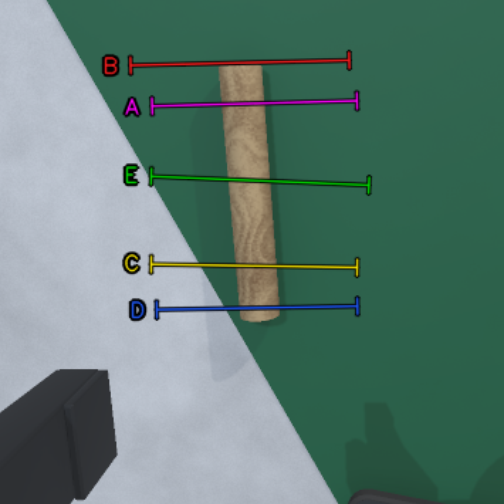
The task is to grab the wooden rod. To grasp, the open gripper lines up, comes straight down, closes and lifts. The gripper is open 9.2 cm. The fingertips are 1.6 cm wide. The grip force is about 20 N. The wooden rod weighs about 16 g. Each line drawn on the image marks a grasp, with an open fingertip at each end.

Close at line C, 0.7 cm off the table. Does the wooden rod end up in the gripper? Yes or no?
Yes
